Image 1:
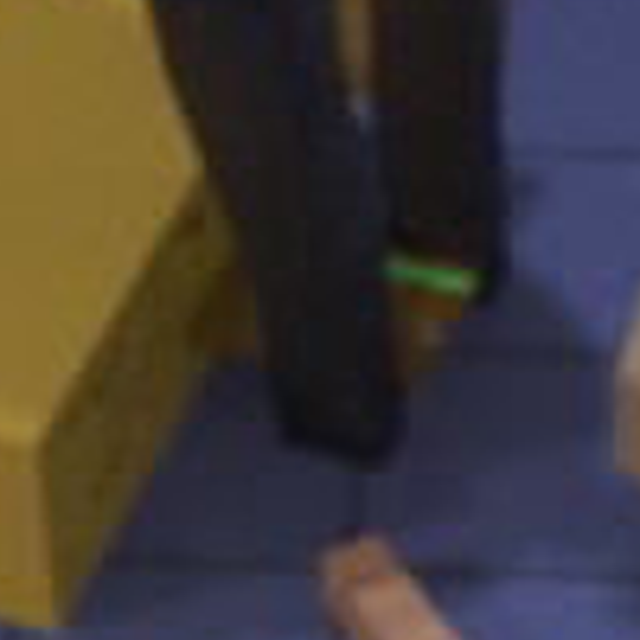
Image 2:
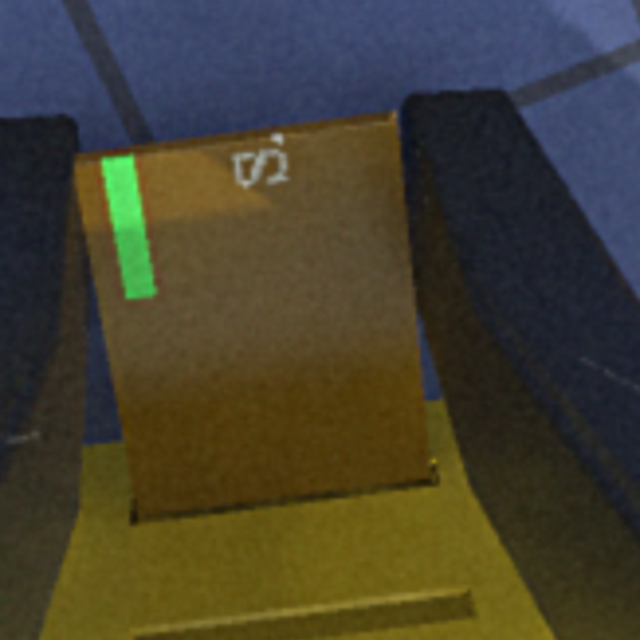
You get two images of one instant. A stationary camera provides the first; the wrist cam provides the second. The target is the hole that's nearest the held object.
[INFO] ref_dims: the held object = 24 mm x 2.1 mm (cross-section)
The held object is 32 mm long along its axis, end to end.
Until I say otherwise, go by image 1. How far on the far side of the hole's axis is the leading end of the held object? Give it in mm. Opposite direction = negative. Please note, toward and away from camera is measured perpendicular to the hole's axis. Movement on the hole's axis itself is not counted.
0
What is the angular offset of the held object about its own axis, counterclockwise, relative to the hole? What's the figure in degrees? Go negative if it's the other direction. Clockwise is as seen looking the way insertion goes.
0
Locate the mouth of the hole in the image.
(220, 282)
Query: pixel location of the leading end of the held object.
(221, 282)
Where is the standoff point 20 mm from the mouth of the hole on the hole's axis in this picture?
(362, 314)
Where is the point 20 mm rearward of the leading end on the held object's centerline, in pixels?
(363, 314)
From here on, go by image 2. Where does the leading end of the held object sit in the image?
(283, 491)
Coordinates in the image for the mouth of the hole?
(283, 492)
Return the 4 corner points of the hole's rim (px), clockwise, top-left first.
(134, 501), (430, 463), (436, 483), (134, 522)
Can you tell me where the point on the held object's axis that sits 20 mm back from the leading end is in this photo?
(253, 278)
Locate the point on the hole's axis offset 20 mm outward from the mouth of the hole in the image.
(254, 279)
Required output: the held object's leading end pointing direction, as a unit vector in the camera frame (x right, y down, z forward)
[0.13, 0.91, 0.39]
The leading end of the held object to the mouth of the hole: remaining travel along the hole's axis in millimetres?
0 mm
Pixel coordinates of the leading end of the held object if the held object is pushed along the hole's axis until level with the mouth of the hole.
(283, 492)
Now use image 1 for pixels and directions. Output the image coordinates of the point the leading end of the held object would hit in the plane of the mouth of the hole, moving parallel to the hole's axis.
(220, 282)
